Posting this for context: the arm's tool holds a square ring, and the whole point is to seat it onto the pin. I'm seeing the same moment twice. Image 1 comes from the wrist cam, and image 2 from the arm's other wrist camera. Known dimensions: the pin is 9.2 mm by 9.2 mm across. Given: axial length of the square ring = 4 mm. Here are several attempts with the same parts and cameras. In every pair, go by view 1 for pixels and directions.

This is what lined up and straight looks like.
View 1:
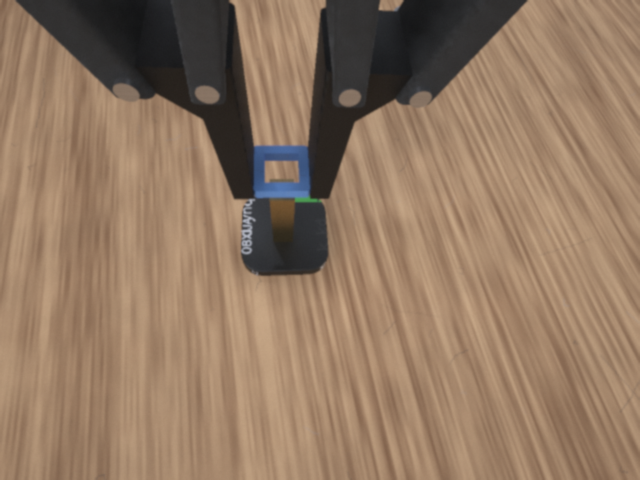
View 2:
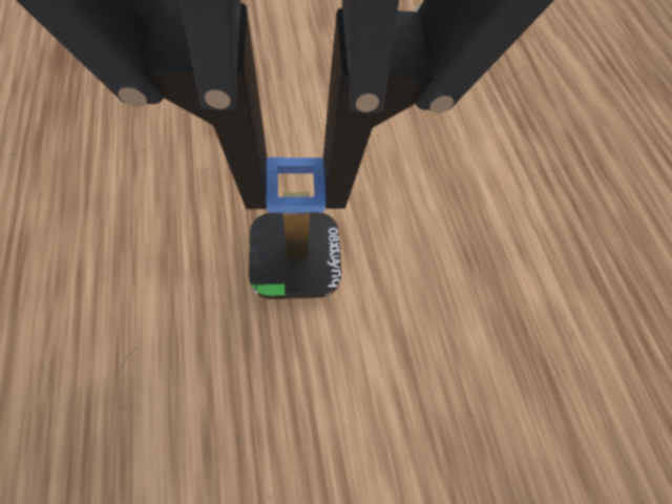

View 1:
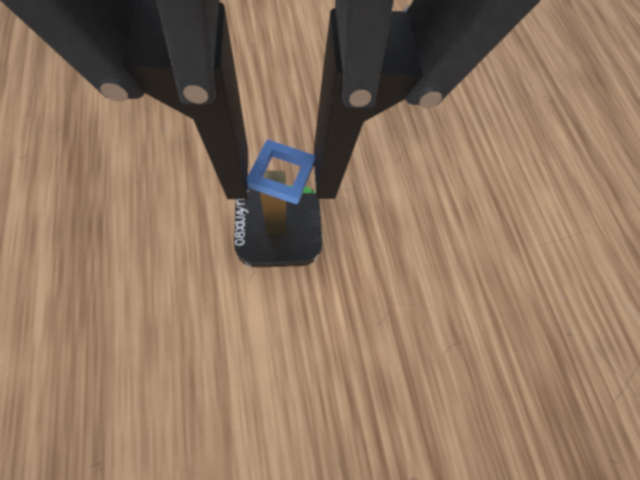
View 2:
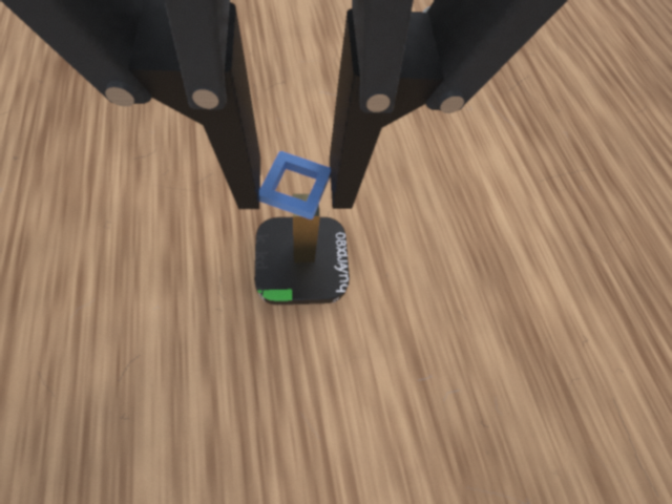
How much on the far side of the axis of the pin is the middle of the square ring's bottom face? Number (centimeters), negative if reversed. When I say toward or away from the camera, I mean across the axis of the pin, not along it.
-0.2
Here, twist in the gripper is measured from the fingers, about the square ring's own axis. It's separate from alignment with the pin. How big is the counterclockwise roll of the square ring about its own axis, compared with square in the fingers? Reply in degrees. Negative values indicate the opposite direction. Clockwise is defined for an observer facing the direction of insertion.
-22.3
